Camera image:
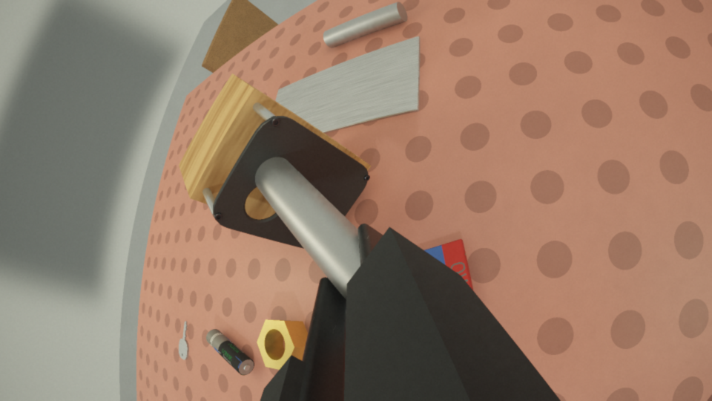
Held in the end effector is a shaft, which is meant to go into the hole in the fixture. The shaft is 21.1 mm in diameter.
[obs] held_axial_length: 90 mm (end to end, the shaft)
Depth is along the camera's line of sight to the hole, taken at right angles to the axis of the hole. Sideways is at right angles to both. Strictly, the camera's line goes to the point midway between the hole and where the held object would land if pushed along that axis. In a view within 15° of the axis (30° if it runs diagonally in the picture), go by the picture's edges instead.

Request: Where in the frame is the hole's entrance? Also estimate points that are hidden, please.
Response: (265, 203)

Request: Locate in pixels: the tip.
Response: (273, 175)

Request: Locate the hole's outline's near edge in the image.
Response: (254, 190)

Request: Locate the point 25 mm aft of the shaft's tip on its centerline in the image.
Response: (295, 200)

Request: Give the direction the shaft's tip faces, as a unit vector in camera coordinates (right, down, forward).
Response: [-0.59, -0.52, 0.62]

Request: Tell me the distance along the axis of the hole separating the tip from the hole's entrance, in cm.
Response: 0.0

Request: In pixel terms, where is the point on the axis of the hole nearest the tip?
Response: (265, 203)

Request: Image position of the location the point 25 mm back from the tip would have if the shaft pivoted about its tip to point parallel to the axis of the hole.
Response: (295, 200)

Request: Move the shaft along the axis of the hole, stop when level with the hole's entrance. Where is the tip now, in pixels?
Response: (273, 175)

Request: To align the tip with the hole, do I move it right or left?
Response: Left

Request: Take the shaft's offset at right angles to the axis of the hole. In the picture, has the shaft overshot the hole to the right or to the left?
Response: It has overshot to the right.

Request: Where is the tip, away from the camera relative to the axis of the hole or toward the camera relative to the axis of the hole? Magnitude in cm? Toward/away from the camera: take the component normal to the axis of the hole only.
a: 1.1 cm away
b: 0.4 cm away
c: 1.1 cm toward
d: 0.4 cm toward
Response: c

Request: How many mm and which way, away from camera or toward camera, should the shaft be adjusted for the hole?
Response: 11 mm away from the camera.
